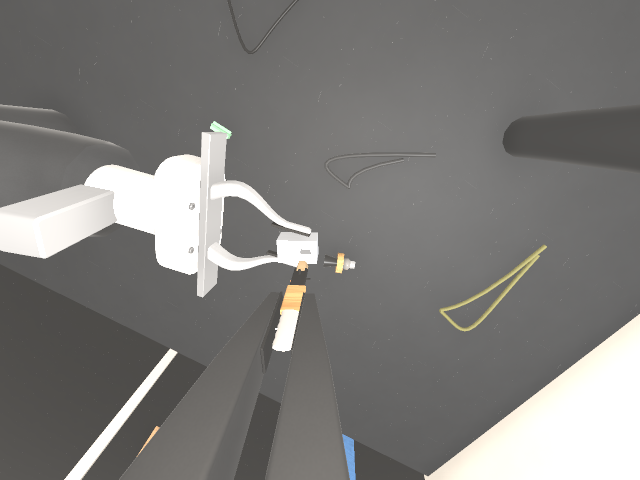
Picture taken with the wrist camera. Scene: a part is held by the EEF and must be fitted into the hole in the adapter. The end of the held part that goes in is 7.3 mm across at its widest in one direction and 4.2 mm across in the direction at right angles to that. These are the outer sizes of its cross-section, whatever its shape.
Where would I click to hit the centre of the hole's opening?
(305, 251)
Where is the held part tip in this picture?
(302, 263)
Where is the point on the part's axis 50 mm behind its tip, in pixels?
(289, 318)
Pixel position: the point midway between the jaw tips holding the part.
(293, 302)
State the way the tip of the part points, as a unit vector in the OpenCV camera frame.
[0.06, -0.40, 0.91]
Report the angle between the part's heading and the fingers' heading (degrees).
2°
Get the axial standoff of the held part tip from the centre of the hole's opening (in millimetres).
11 mm
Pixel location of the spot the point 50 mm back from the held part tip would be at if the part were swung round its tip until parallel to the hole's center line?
(289, 315)
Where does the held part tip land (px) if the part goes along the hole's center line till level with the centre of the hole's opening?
(304, 255)
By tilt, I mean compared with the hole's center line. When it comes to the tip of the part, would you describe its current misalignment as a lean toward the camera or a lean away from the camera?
Toward
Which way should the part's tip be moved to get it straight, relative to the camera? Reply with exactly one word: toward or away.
away
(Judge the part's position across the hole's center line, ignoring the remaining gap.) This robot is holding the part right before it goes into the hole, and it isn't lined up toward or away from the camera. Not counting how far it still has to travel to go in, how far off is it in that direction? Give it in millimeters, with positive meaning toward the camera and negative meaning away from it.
-4 mm
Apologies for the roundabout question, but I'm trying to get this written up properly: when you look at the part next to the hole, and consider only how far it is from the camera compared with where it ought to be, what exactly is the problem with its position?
It's too far from the camera
